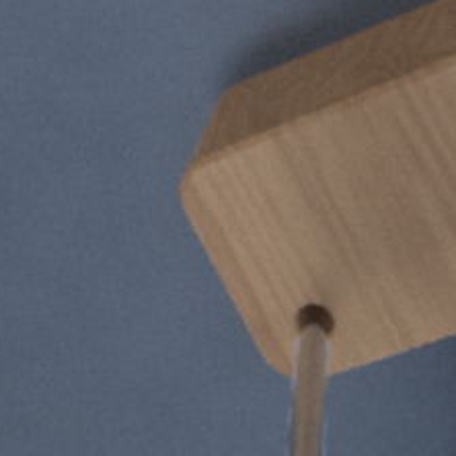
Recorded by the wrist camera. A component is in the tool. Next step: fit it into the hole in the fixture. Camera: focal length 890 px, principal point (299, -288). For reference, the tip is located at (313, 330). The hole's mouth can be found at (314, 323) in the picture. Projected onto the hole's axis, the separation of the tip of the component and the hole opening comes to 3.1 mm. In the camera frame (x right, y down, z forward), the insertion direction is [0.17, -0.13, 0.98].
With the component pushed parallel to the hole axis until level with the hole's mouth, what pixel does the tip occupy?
(316, 316)

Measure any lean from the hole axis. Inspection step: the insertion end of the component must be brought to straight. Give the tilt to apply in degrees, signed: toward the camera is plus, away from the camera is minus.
7°

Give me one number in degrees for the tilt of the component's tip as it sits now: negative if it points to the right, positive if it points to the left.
+5°

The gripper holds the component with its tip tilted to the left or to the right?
The tip is tilted to the left.

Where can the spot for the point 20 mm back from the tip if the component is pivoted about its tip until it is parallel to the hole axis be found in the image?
(293, 439)

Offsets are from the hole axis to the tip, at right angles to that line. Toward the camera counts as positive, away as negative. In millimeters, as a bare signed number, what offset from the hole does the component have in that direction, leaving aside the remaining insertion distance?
1.5

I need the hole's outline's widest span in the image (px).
40 px

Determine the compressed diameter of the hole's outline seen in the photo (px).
33 px

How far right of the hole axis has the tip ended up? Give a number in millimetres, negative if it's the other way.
0.1

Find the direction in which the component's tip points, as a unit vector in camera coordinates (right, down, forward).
[0.07, -0.02, 1.00]

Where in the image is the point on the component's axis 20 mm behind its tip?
(306, 427)
